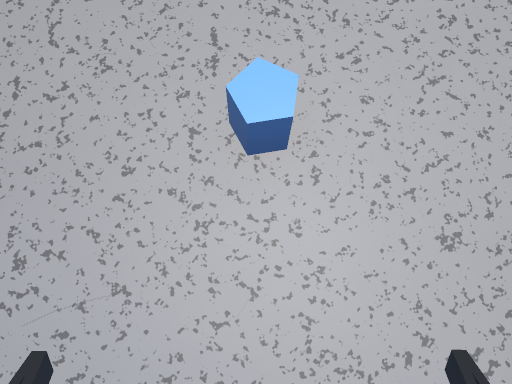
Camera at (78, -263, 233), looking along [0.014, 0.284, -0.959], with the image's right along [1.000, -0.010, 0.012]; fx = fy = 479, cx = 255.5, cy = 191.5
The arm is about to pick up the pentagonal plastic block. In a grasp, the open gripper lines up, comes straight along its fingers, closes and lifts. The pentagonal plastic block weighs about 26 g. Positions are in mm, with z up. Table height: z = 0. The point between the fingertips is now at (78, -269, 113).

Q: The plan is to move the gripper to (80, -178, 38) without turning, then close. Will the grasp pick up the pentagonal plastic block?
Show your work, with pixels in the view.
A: Open fingertips: (146, 134) and (360, 134)
Their height above the table: 38 mm
Way in: clear.
Between the pads: nothing. They close 3 mm short of it.
Answer: No
